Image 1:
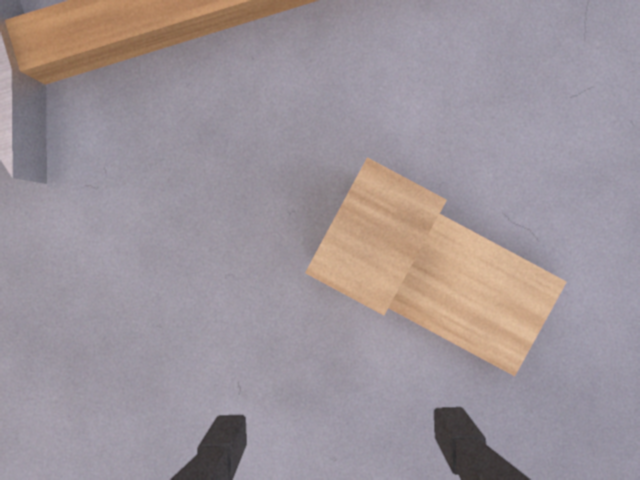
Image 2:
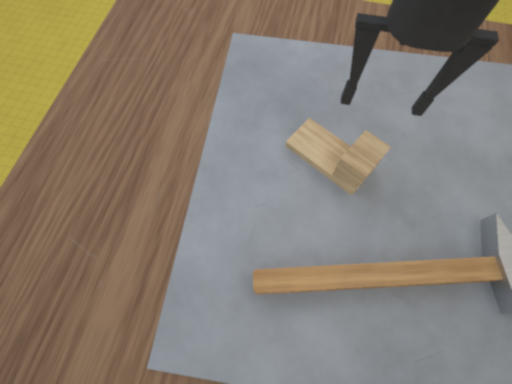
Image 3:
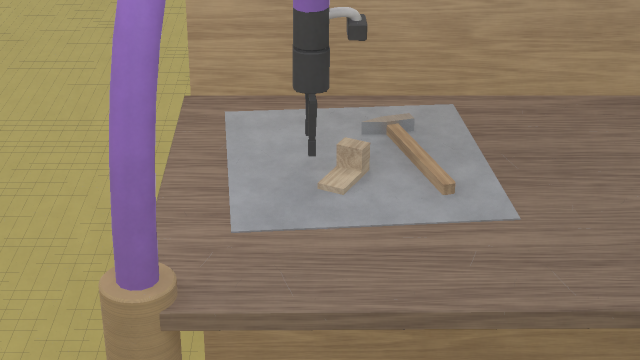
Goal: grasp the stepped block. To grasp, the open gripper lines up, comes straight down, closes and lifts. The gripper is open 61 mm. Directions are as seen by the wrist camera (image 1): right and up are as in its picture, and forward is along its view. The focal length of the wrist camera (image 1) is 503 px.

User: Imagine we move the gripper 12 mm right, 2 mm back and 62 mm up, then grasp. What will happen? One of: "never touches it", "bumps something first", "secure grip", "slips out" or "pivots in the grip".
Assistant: secure grip

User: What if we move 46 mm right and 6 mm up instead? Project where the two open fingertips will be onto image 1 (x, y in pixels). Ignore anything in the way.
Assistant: (386, 413) and (574, 406)

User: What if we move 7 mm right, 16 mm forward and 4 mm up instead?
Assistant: (273, 402) and (443, 396)

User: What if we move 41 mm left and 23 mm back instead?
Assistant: (89, 461) and (305, 454)
